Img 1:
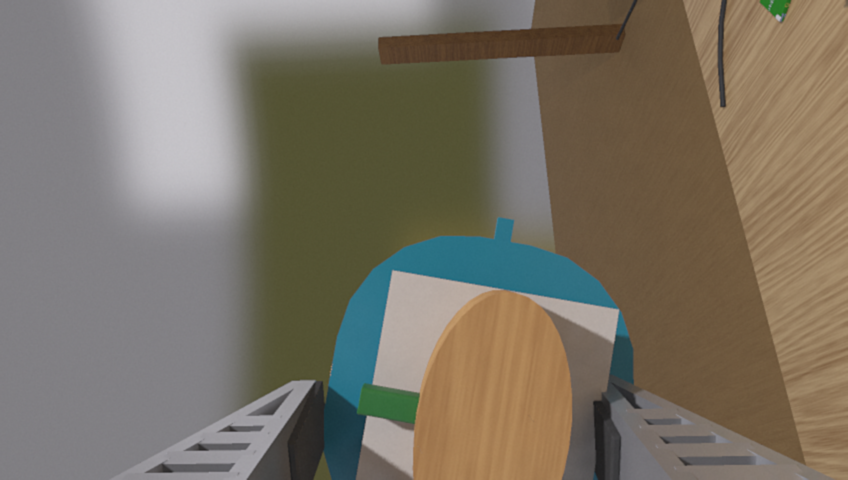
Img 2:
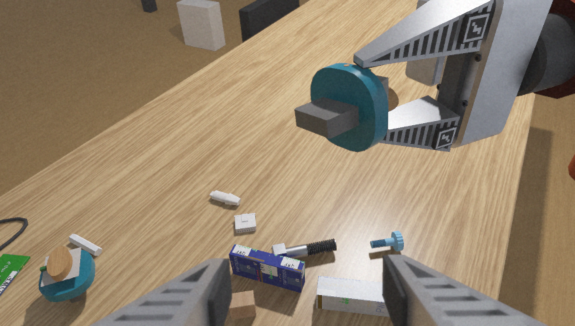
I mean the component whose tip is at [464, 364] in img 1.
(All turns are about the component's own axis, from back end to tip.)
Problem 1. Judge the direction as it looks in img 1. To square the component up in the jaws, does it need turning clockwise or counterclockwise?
counterclockwise
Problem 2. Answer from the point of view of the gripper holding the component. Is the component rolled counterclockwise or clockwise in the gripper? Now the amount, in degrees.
clockwise, 11°
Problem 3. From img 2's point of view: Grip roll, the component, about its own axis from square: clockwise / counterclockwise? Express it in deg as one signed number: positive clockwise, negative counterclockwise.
-11
